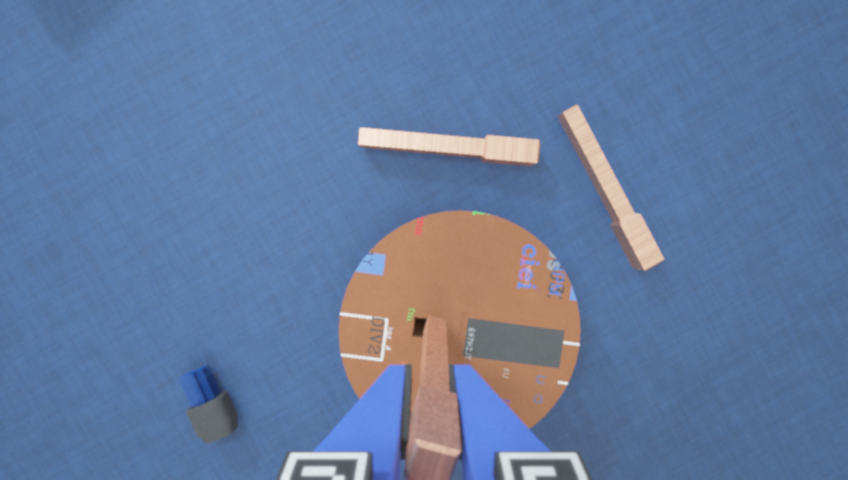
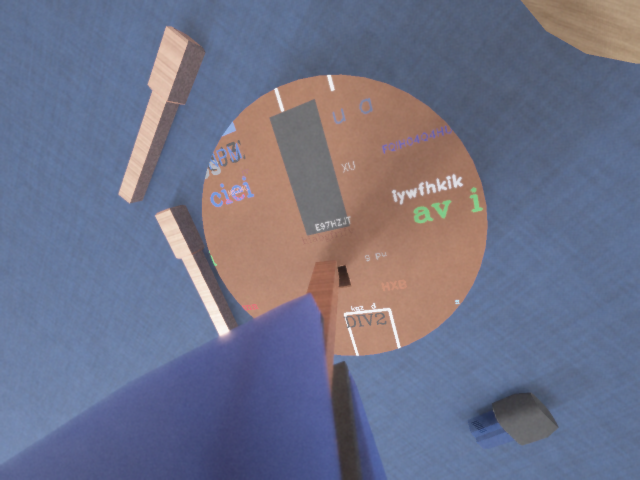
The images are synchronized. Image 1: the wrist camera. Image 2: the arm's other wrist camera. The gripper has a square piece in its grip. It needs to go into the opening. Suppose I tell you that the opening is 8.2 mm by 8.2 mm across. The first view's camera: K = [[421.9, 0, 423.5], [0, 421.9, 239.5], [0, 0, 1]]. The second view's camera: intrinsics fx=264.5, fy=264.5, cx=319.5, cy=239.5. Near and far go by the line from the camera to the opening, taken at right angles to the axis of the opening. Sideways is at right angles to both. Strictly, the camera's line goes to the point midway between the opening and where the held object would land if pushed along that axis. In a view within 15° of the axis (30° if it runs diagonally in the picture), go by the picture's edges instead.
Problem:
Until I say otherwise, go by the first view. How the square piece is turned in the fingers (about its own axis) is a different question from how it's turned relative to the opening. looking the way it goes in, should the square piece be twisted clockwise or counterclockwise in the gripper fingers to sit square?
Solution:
counterclockwise
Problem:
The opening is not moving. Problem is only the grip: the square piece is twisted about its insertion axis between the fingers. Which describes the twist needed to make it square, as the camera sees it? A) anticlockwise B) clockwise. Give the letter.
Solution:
A
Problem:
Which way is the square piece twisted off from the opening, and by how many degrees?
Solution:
Clockwise, 8°
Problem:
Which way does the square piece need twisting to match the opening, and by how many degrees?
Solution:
Counterclockwise, 8°
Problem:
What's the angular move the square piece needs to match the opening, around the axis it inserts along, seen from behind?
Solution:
8 degrees counterclockwise
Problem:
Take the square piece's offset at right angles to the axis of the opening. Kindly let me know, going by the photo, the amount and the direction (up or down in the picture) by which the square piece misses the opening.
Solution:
Up, 1.6 mm
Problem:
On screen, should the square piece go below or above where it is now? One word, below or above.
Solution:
below
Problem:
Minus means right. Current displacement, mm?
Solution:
-4.7 mm
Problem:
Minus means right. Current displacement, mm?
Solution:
-4.7 mm
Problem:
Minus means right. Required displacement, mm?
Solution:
4.7 mm
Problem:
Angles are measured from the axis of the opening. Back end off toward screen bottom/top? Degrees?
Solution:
Toward screen bottom, 9°
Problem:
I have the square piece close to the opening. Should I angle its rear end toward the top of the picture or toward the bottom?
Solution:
Top
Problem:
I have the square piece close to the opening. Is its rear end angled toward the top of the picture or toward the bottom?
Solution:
Bottom
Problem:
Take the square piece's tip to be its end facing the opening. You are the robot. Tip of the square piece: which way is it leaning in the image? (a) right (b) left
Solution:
a
